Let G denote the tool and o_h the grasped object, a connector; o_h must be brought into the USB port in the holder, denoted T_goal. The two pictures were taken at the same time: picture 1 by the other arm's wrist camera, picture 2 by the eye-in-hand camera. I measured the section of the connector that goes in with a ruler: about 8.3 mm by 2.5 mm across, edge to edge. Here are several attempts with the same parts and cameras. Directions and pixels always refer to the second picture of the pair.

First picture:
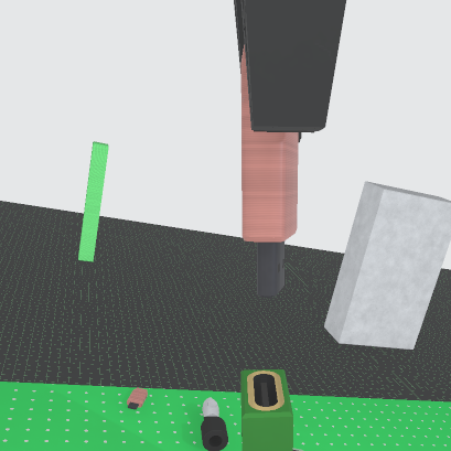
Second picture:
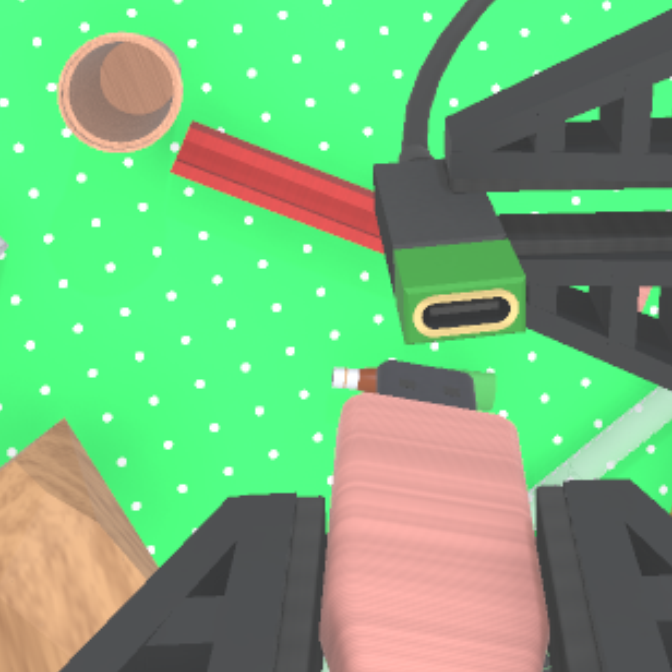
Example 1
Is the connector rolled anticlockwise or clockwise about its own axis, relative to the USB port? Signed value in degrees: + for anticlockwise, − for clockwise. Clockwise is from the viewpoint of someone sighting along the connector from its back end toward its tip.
-13
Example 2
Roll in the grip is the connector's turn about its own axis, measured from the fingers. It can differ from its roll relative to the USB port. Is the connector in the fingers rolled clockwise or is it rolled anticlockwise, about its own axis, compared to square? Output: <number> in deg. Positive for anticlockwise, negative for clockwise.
-13
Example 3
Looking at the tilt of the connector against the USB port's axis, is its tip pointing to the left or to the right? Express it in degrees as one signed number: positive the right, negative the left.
+7
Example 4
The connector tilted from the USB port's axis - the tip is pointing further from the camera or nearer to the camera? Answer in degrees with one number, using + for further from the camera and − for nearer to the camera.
+2
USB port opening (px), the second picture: [466, 312]
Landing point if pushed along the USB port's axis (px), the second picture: [408, 308]

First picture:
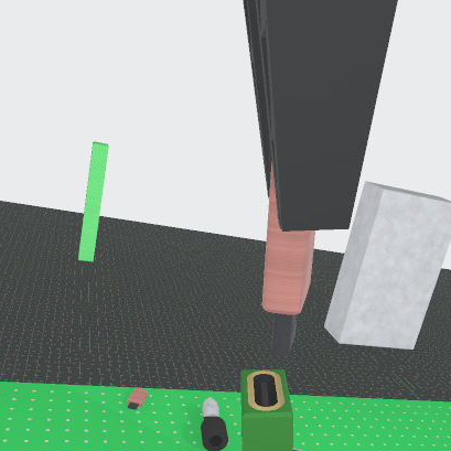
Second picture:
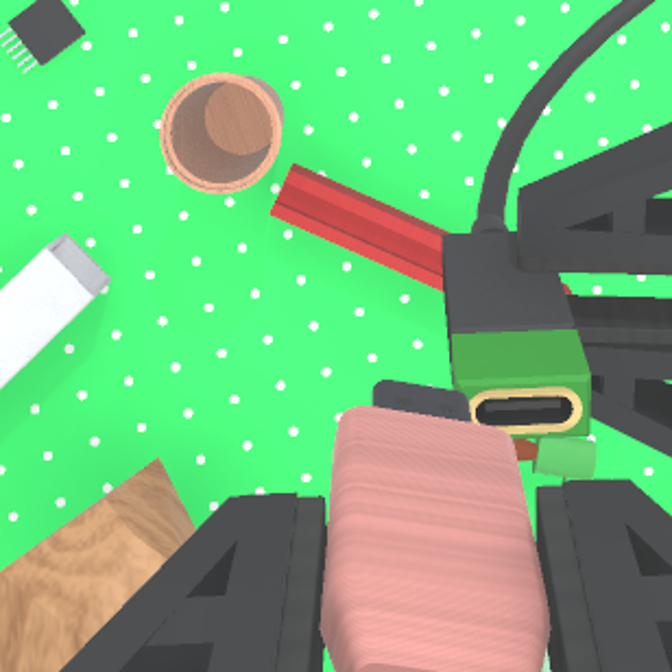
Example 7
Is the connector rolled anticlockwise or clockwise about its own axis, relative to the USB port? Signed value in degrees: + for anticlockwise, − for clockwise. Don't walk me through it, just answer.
-13
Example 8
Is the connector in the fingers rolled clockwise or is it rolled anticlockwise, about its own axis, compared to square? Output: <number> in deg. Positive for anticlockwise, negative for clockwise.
-13
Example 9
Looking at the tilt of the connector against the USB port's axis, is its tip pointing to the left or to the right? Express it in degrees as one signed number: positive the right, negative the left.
-1
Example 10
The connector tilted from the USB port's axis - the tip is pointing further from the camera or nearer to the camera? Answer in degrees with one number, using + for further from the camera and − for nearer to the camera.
+4
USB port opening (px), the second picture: [524, 410]
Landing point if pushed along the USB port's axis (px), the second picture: [419, 383]

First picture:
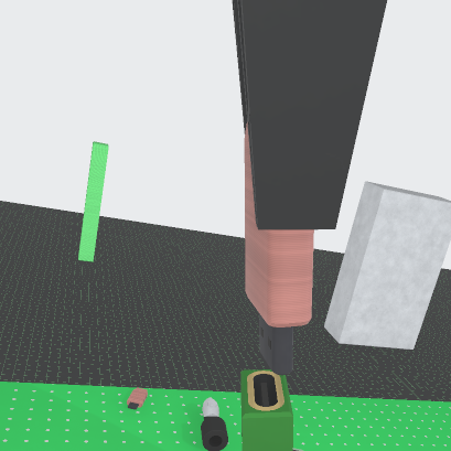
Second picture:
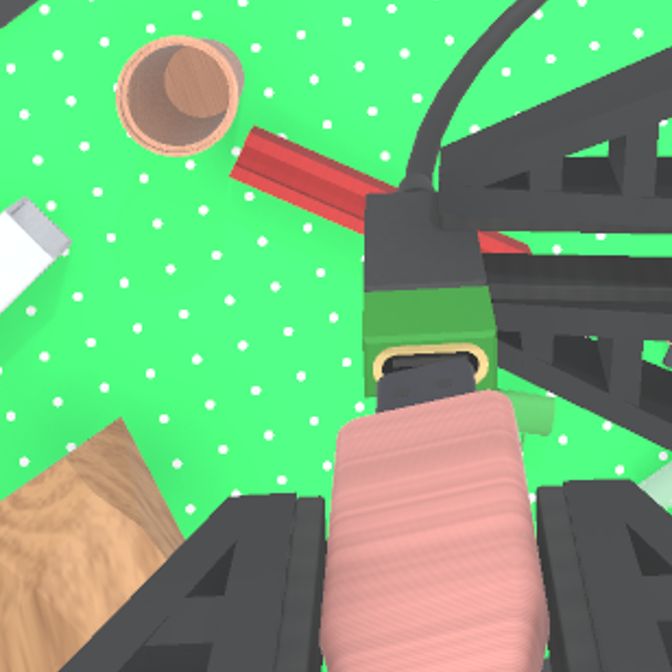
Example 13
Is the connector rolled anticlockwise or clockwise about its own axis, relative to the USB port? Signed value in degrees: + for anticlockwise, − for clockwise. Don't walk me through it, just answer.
+11
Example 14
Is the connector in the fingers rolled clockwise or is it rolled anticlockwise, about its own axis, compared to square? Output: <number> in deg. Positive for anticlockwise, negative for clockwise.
+11
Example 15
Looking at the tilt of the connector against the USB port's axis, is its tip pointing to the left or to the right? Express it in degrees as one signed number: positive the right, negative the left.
+1
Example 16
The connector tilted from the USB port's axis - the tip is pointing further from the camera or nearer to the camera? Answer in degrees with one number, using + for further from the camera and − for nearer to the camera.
0
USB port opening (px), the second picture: [430, 366]
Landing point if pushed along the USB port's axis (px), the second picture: [423, 353]
